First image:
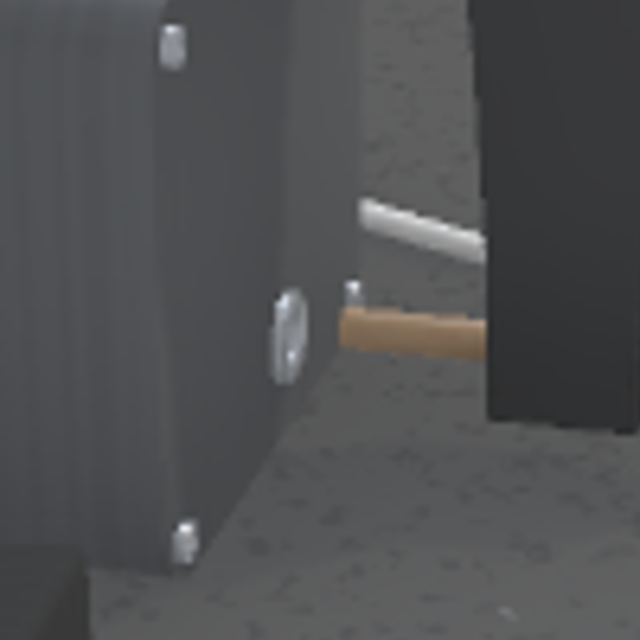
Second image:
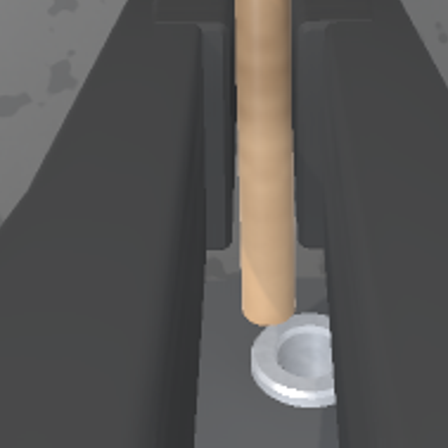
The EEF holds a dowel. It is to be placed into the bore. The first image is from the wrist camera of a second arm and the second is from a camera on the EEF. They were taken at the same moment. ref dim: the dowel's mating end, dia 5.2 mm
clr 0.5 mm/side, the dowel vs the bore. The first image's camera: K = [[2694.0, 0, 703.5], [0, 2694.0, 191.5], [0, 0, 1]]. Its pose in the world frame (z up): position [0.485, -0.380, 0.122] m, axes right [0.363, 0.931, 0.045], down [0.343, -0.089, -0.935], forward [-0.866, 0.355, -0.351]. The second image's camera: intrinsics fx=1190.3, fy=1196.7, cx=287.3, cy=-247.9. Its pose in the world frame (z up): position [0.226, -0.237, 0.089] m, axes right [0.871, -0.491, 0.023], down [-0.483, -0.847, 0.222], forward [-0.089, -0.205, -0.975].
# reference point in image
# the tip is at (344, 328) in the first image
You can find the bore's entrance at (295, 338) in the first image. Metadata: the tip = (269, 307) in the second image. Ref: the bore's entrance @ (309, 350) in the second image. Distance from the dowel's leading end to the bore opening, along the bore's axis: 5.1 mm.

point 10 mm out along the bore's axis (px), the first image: (375, 346)
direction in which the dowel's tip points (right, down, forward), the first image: [-0.99, -0.09, 0.10]
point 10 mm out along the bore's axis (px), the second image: (309, 260)
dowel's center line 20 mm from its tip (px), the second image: (265, 118)
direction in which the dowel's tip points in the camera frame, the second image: [0.01, 0.97, 0.22]
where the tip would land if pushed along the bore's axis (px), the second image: (269, 353)
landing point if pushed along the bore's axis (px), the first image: (303, 324)

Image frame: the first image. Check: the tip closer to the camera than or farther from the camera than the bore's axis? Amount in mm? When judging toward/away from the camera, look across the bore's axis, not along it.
3.5 mm farther

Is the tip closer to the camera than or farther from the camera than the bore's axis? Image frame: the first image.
farther

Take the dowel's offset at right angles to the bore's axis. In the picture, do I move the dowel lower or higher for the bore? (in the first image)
Move it lower in the picture.
